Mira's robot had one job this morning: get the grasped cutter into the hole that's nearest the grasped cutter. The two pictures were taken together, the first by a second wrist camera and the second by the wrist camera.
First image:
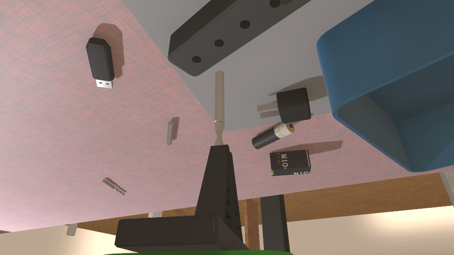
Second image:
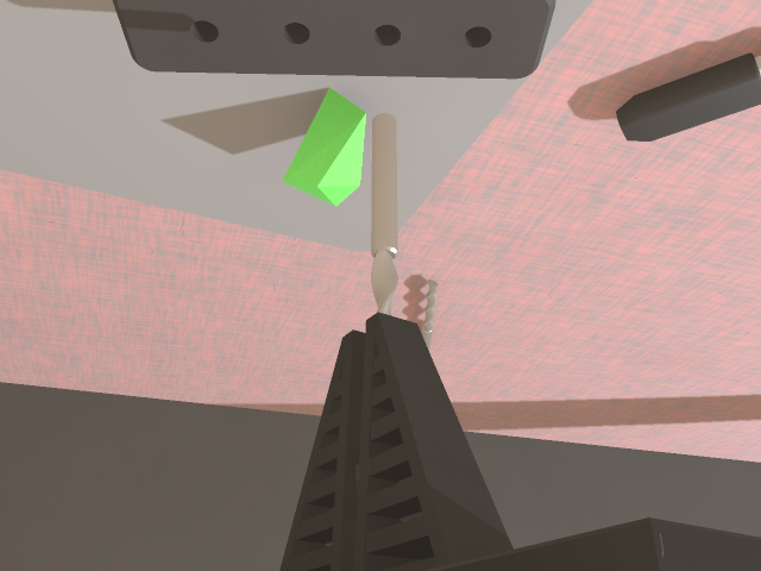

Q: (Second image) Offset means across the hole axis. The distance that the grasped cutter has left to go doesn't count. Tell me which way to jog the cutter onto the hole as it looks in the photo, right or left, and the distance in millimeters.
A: Right, 0.7 millimeters
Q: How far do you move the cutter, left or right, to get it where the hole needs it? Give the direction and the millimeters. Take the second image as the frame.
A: 0.7 mm right
